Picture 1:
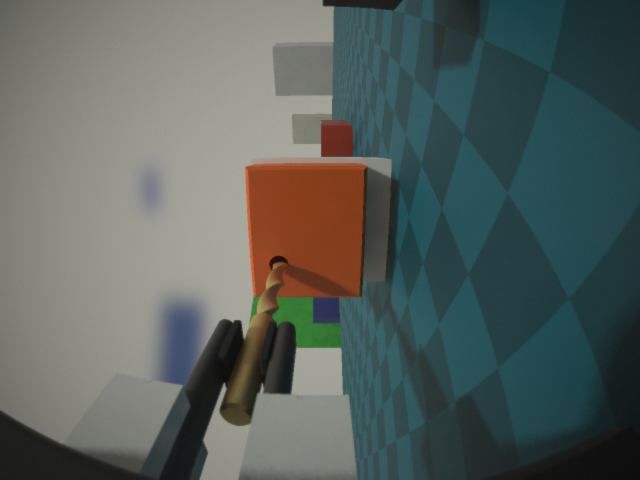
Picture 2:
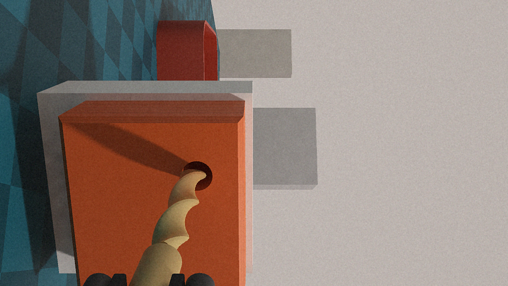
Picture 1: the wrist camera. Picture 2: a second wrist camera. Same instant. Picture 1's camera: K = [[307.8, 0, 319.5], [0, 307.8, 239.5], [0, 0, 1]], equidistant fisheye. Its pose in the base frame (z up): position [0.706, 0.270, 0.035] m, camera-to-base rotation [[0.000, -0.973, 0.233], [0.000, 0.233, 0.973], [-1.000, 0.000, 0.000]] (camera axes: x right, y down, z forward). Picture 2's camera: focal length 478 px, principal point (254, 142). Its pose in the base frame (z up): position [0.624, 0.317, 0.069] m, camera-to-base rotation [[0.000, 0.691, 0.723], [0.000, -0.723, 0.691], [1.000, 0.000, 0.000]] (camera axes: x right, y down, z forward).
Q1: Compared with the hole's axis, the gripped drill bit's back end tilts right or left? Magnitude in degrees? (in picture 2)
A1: 0°

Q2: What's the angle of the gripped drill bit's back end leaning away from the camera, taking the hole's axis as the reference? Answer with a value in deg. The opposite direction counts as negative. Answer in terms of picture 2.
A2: 0
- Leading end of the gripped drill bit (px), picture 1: (281, 266)
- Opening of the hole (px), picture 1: (278, 265)
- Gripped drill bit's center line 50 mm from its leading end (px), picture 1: (261, 329)
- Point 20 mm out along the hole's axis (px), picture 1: (272, 284)
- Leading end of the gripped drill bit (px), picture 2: (193, 174)
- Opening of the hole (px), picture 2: (196, 176)
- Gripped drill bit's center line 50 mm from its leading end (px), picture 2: (158, 270)
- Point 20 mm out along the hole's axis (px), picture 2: (187, 204)
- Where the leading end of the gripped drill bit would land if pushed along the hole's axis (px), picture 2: (193, 174)
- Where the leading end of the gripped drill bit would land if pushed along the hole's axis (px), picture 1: (281, 265)

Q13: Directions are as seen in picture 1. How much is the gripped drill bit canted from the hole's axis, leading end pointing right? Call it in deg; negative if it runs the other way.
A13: 0
